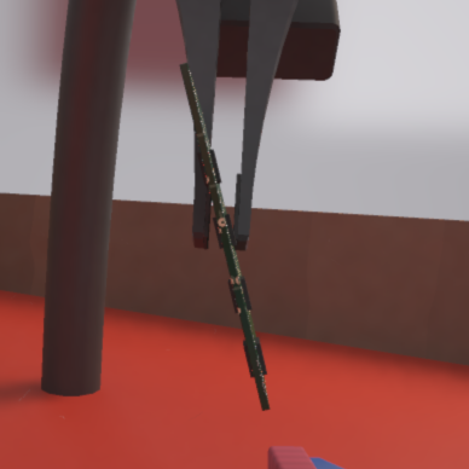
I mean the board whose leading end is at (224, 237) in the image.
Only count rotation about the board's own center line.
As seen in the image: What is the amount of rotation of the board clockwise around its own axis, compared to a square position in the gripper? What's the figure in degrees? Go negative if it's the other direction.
-17

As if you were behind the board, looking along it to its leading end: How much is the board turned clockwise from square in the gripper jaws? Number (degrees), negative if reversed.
17
